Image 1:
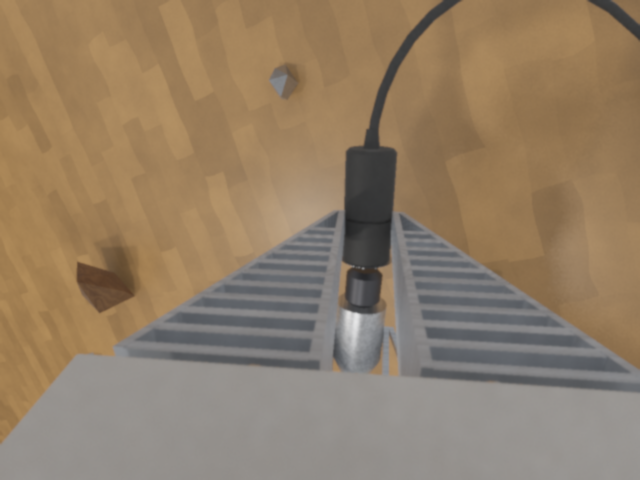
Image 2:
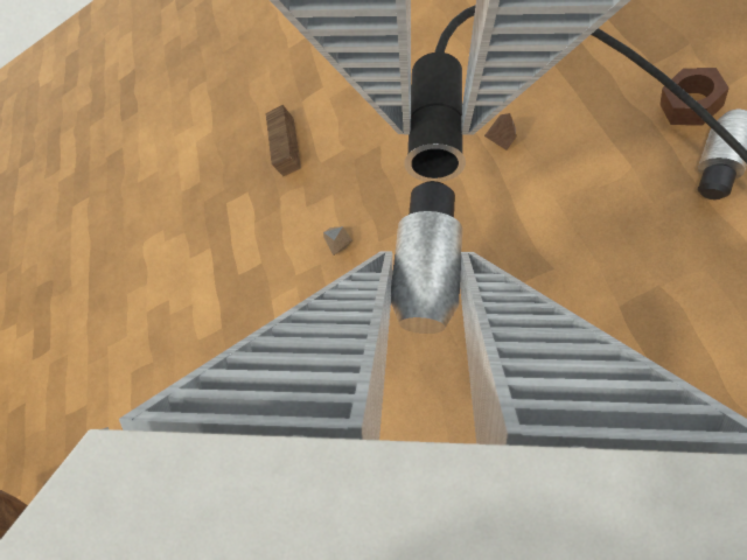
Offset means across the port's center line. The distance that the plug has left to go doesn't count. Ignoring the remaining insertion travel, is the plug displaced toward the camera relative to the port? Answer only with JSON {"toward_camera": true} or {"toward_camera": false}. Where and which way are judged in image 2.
{"toward_camera": false}

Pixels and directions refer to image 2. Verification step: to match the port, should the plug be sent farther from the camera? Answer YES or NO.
NO

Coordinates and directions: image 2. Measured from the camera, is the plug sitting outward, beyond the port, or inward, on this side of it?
Outward

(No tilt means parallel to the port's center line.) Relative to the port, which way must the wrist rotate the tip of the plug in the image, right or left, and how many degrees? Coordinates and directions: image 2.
Left, 3 degrees

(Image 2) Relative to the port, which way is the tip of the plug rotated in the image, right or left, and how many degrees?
Right, 3 degrees

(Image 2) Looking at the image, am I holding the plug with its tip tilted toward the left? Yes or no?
No
